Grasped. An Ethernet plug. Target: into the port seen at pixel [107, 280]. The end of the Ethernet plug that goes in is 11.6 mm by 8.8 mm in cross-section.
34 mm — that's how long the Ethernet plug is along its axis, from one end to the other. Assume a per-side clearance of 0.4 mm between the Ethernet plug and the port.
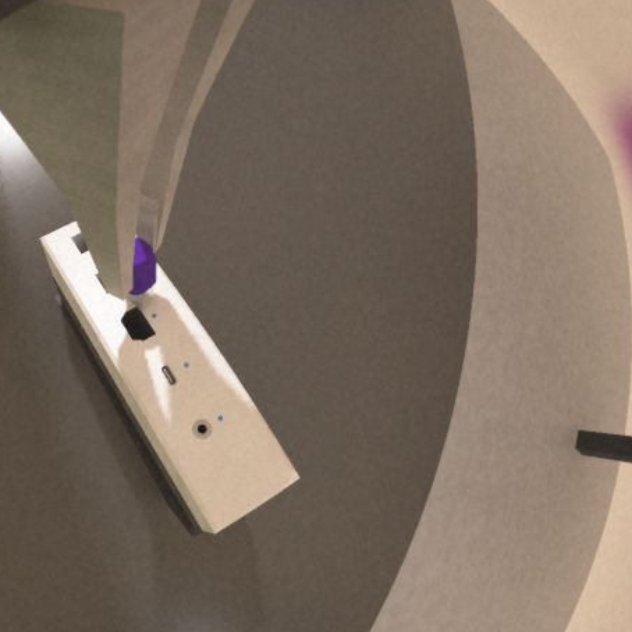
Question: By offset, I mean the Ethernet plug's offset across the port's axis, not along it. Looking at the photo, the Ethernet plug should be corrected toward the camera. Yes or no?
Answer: No
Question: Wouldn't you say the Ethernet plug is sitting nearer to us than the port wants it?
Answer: Yes
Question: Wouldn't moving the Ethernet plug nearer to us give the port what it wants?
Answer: No
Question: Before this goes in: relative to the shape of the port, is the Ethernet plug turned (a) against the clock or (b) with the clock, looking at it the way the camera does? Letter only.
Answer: a
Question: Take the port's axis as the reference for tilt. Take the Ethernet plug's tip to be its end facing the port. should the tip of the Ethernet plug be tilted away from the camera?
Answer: yes
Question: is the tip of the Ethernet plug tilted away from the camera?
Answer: no
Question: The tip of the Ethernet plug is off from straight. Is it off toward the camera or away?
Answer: toward
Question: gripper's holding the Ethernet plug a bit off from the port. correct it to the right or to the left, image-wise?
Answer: to the left
